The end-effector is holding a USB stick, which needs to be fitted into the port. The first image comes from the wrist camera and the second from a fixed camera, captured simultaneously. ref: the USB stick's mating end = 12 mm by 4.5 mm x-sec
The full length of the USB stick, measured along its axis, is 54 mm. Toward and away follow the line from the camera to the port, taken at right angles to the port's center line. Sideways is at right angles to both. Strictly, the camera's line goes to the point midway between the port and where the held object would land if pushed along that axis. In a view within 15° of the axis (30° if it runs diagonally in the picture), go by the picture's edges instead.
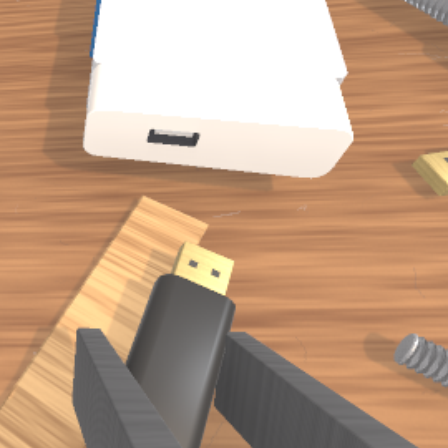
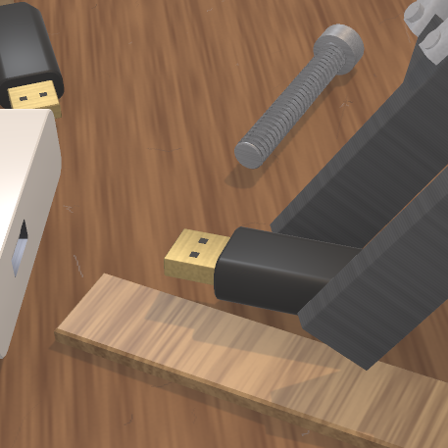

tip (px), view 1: x=206, y=254
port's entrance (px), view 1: x=172, y=137
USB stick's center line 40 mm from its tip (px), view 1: x=160, y=402
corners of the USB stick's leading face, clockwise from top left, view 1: x=185, y=239, x=235, y=260, x=226, y=268, x=178, y=248
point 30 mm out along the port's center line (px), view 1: x=172, y=227
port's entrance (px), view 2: x=19, y=247
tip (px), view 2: x=174, y=251
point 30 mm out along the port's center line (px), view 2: x=166, y=248
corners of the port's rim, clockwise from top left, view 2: x=24, y=217, x=28, y=237, x=15, y=278, x=10, y=259
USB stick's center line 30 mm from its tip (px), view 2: x=309, y=277
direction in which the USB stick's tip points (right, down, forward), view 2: [-0.95, -0.16, 0.25]
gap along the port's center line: 29.6 mm
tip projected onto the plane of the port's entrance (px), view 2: x=36, y=251
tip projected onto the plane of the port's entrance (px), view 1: x=202, y=166

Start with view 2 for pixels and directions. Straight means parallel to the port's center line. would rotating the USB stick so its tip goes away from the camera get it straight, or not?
no

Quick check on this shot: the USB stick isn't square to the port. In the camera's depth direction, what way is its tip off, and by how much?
Away from the camera, 11°

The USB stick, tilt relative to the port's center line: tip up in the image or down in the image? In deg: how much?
up, 10°

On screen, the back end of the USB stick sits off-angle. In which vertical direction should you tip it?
Up

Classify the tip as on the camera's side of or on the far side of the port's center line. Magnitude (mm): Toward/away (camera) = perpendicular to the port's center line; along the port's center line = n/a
far side, 14.0 mm

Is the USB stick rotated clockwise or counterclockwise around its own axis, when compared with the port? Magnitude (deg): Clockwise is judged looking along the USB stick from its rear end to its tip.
clockwise, 7°
